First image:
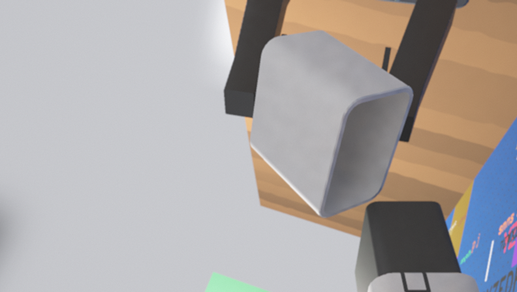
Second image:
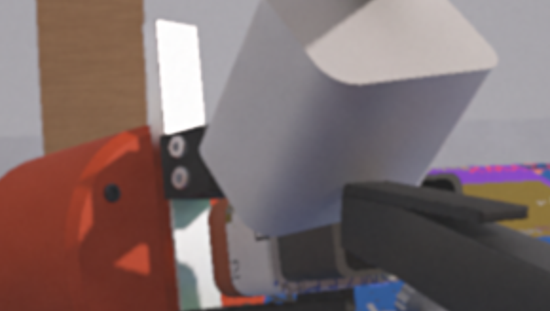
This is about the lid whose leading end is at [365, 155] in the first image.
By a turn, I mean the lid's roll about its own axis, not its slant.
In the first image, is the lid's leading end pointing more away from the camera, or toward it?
toward
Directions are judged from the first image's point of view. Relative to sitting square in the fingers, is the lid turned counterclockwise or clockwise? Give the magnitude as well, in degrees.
clockwise, 9 degrees
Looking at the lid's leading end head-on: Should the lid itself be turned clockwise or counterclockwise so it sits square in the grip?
counterclockwise
